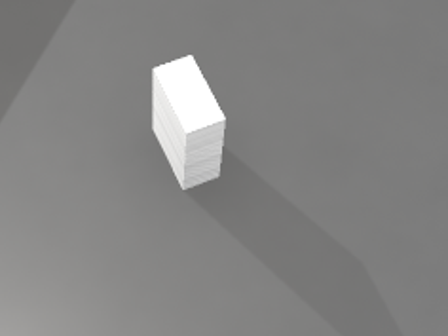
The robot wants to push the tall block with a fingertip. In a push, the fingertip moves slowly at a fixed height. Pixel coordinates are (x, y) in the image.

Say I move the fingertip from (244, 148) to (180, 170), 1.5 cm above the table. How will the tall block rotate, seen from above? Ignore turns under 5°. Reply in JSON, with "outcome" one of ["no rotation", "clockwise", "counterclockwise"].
{"outcome": "clockwise"}
